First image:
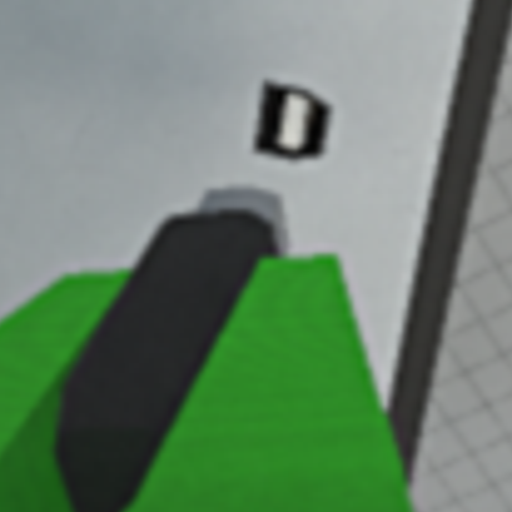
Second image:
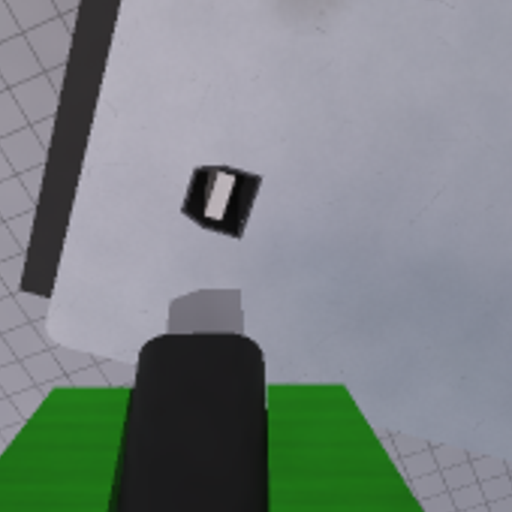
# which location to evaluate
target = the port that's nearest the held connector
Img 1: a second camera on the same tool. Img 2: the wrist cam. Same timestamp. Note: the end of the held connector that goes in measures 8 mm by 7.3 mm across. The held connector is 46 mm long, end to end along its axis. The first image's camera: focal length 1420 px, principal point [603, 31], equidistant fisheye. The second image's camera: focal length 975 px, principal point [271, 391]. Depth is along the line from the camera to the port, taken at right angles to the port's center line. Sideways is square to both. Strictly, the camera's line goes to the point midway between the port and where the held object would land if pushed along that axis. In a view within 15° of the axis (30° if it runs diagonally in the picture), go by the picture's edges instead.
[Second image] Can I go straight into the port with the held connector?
Not yet. Turn the held connector 19° clockwise, as seen from its rear end. Move the held connector 0.001 m right. Then guide it straight in.
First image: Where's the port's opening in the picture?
[292, 124]
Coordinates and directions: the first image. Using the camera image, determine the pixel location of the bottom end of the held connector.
[250, 222]
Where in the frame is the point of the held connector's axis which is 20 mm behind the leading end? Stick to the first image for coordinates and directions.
[205, 318]
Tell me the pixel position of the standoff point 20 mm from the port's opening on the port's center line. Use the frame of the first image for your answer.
[260, 191]
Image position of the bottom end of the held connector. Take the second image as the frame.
[207, 321]
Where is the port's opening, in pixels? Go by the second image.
[219, 199]
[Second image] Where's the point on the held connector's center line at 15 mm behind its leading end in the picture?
[202, 410]
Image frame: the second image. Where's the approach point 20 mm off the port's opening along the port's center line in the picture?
[215, 280]
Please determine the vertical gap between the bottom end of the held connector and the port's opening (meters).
0.028 m
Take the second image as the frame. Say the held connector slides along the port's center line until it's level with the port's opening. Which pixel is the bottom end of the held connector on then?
[214, 200]
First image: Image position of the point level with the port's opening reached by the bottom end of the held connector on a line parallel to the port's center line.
[298, 122]
